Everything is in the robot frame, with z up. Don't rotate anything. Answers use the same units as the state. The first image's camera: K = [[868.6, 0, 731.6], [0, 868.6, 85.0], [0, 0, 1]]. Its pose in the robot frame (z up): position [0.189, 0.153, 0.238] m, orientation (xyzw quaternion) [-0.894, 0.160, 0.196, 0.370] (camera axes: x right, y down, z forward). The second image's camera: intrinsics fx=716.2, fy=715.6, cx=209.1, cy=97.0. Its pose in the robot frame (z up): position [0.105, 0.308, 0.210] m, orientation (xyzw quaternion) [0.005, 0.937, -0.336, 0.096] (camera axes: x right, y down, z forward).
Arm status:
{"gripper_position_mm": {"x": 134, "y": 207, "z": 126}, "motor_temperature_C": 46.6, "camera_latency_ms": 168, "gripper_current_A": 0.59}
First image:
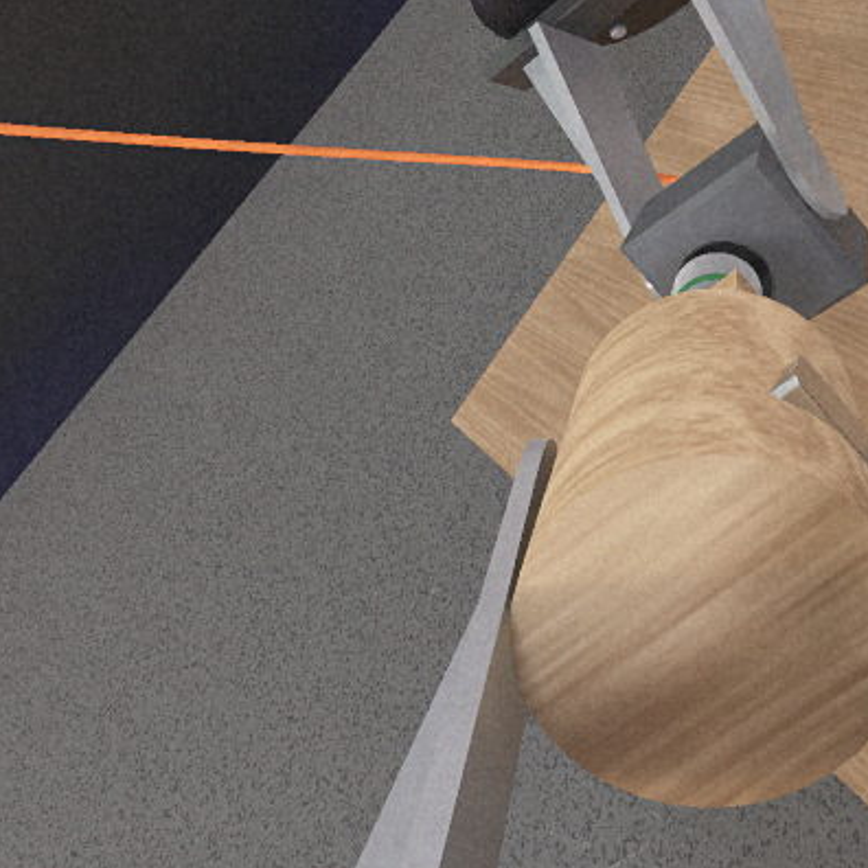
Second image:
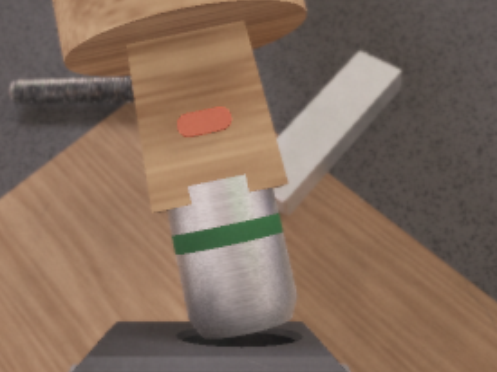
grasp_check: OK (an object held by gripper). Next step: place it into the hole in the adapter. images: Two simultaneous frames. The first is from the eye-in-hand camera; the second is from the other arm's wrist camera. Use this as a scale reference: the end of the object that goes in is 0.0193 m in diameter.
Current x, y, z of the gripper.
{"x": 134, "y": 207, "z": 126}
